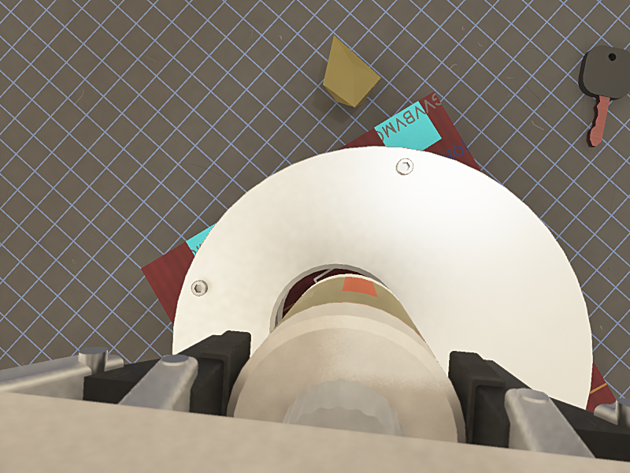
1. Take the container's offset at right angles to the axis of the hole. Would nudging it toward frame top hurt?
Yes

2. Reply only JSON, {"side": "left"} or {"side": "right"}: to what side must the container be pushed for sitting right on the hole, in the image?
{"side": "left"}

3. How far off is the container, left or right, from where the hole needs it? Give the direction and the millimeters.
5.1 mm right
